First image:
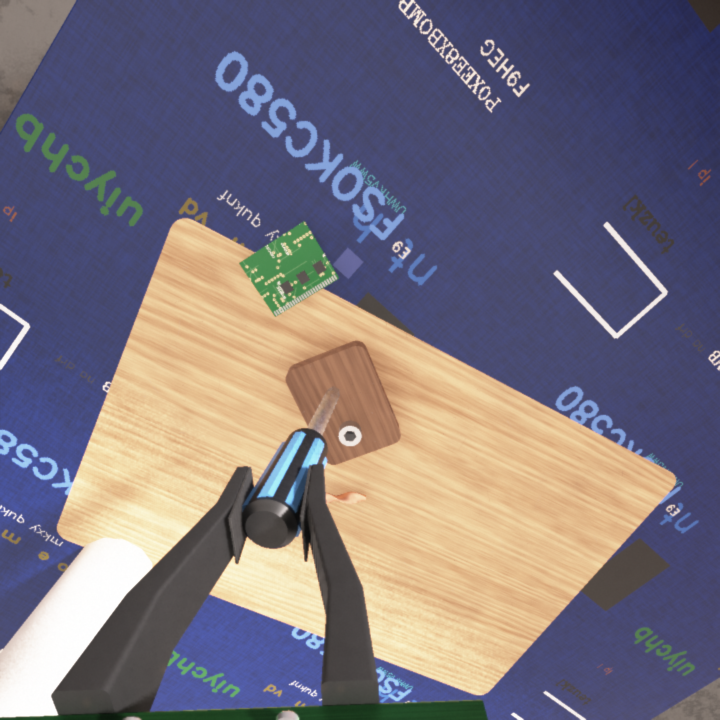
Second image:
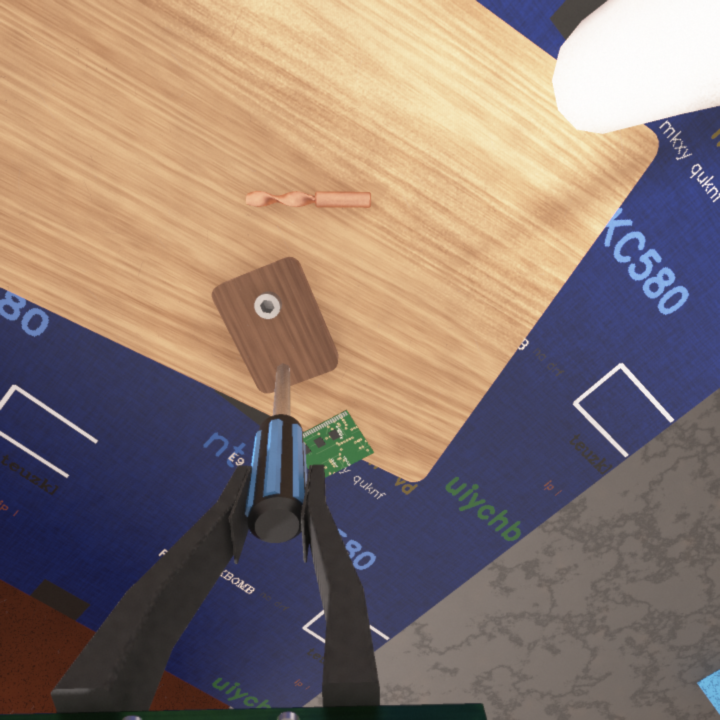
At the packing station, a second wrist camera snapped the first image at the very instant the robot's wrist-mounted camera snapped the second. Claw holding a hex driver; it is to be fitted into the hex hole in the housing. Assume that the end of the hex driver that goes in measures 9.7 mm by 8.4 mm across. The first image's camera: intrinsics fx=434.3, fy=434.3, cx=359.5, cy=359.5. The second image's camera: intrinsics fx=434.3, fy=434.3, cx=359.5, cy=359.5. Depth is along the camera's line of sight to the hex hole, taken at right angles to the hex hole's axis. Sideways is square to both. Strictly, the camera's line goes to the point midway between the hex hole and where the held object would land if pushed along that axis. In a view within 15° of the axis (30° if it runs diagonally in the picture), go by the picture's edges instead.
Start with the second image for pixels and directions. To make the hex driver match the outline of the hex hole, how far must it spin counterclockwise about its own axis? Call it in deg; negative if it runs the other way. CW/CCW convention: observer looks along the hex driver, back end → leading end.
20

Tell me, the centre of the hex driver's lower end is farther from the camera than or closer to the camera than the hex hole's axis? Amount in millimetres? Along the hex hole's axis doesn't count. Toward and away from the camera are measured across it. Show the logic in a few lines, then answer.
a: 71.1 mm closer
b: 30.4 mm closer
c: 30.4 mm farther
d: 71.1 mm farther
The second image: leading end at (283, 369), hex hole at (267, 306)
The first image: leading end at (333, 392), hex hole at (350, 436)
Let g be the gap along the axis, d the offset away from the second image's camera, and s the offset to the right in the second image
s ≈ 30.4 mm
In the second image it looks 27.0 mm out along the axis: 0.29 g + 0.94 d - 0.16 s = 27.0
In the first image it looks -30.6 mm out along the axis: 0.49 g - 0.77 d - 0.42 s = -30.6
Solving: g = 11.4 mm, d = 30.4 mm
Answer: c

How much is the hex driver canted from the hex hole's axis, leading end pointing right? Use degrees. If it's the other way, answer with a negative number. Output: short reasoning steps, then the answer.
Leading end at (283, 369)
50 mm back along its center line: (282, 403)
If it were straight, that would be at (270, 399)
The difference has a component of 11.4 px right
At about 1.71 px/mm, that's 11.4 / 1.71 = 6.7 mm
Its back end leans asin(6.7 / 50) = 8° that way, so its leading end points left
Answer: -8

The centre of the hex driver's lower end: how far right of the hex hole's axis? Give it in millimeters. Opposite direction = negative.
30.4

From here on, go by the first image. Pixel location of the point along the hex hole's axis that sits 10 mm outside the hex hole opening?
(349, 442)

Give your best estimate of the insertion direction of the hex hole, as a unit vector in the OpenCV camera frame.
[-0.01, -0.33, 0.94]

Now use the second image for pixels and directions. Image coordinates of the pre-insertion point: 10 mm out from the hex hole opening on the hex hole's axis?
(264, 310)

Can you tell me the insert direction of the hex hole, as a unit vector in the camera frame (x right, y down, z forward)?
[-0.02, -0.34, 0.94]

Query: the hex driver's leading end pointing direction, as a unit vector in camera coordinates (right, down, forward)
[-0.15, -0.38, 0.91]

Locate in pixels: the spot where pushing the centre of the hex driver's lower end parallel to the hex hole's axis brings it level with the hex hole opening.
(285, 363)

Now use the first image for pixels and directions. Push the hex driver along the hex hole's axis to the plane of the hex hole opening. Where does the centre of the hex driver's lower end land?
(334, 386)
